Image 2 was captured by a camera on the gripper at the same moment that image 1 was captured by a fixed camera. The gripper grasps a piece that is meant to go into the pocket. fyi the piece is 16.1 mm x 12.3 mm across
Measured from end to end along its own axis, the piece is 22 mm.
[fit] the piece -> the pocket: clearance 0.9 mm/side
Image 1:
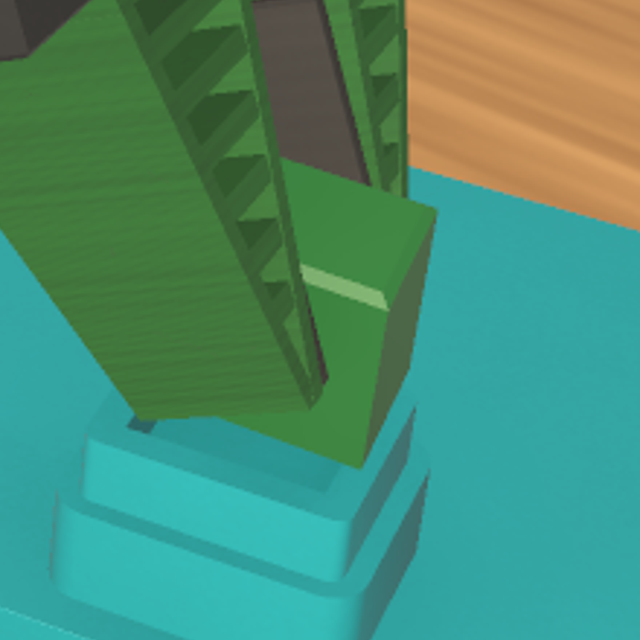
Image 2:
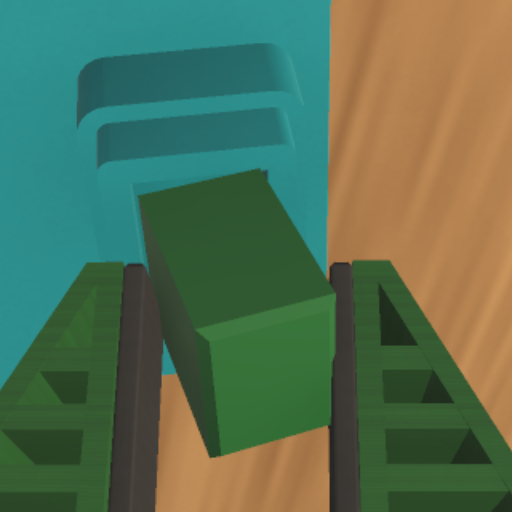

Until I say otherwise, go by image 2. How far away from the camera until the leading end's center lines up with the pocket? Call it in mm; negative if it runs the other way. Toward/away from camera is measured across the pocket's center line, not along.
3

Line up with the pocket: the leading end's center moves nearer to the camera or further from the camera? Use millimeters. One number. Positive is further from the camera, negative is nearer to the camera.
3
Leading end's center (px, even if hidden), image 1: [293, 393]
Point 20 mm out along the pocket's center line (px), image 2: [223, 383]
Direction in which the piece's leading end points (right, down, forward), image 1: [0.06, 0.74, 0.67]
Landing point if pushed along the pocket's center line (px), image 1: [289, 424]

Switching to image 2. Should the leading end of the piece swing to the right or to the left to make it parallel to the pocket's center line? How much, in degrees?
Right, 12°

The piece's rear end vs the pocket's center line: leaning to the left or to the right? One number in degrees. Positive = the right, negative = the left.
12
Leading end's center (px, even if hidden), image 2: [203, 241]
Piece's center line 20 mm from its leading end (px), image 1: [316, 235]
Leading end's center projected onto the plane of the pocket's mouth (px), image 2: [200, 219]
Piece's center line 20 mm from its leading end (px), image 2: [266, 371]
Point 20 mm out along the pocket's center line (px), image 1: [276, 226]

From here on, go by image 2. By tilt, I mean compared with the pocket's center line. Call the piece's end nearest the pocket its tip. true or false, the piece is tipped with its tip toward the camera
false

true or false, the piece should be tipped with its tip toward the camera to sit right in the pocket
true
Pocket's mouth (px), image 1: [252, 414]
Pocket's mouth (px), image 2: [204, 242]
